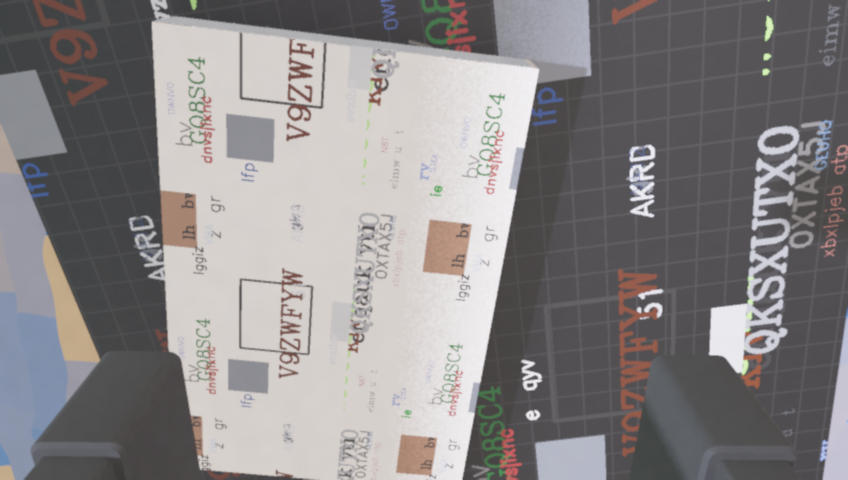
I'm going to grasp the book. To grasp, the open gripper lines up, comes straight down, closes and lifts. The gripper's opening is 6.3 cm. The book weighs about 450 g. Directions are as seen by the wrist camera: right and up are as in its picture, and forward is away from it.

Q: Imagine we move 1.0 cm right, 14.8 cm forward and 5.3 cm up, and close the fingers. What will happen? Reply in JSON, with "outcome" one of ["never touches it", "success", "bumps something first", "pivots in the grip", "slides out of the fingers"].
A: {"outcome": "bumps something first"}
